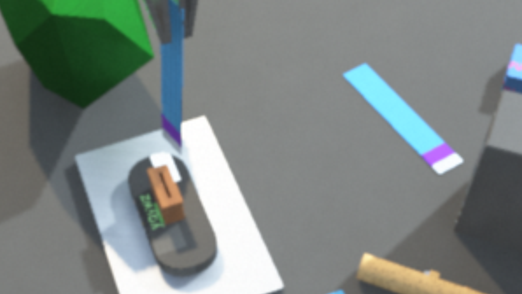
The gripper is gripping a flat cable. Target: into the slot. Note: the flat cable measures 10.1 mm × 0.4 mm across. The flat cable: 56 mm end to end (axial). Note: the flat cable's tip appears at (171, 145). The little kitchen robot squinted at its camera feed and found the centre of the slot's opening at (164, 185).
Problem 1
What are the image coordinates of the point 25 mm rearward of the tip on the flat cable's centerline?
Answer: (171, 87)
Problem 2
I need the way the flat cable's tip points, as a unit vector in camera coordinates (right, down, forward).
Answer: [0.00, 0.56, 0.83]
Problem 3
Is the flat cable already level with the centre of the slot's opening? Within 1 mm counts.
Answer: No
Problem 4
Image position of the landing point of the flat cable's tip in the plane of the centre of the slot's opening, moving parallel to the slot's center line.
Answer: (176, 183)
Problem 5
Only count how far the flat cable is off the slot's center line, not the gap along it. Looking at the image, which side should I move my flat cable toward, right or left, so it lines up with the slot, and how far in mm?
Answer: Left, 4.0 mm
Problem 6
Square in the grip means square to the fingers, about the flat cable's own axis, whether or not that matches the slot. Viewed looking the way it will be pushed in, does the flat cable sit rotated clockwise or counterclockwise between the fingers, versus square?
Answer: counterclockwise
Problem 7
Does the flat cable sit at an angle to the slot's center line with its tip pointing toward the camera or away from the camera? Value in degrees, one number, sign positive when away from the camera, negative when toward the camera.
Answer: 0
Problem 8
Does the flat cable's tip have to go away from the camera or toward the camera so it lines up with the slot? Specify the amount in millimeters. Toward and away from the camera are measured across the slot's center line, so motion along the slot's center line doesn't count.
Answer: 0.0 mm
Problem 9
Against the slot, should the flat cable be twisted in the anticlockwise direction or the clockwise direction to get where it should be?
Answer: clockwise
